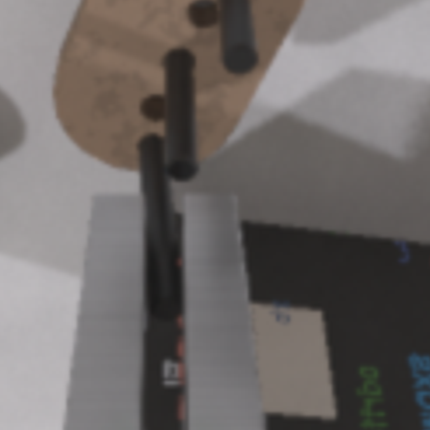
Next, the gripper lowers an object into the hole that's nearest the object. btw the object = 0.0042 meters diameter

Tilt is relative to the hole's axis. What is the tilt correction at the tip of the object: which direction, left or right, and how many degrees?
Right, 3.8°
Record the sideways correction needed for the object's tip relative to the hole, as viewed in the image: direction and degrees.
Right, 3.8°
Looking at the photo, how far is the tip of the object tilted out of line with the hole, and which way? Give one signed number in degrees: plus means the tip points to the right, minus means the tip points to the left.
-3.8°
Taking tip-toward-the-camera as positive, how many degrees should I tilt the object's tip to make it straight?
-1.7 degrees
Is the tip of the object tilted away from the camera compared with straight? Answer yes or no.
no
